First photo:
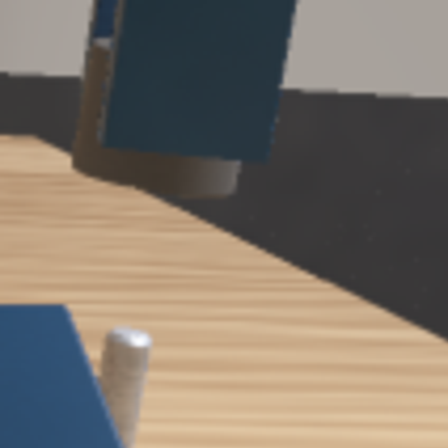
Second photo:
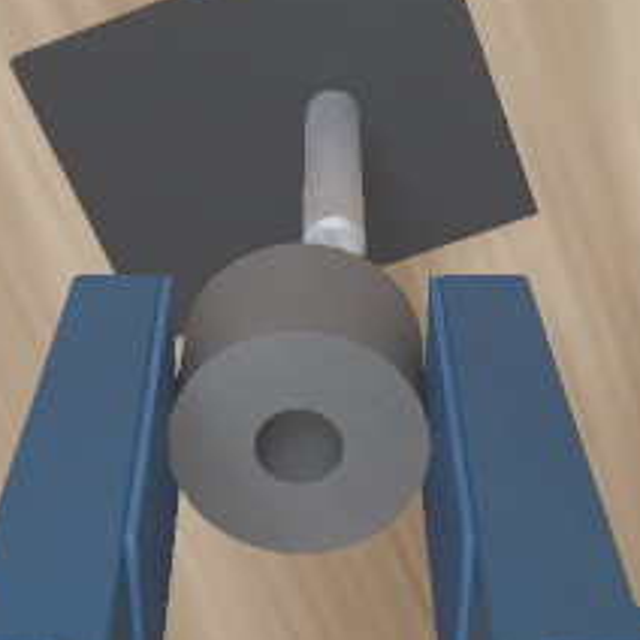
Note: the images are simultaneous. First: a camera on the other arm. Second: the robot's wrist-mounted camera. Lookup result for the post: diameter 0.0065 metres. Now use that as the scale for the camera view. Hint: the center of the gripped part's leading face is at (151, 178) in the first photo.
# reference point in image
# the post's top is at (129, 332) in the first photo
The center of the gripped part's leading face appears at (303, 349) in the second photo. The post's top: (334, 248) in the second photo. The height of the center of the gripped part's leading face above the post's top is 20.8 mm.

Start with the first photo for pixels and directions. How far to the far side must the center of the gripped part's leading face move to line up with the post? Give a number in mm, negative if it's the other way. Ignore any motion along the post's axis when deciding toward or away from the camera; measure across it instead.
-2.9

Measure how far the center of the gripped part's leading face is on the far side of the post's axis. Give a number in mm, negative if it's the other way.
+2.9
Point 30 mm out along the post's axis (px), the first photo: (166, 115)
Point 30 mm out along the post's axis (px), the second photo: (336, 400)
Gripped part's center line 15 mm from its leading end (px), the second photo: (299, 434)
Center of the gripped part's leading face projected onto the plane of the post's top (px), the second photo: (305, 249)
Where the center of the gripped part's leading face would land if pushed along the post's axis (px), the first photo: (126, 326)

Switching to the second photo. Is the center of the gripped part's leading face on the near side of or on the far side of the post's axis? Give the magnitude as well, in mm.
Far side, 0.1 mm
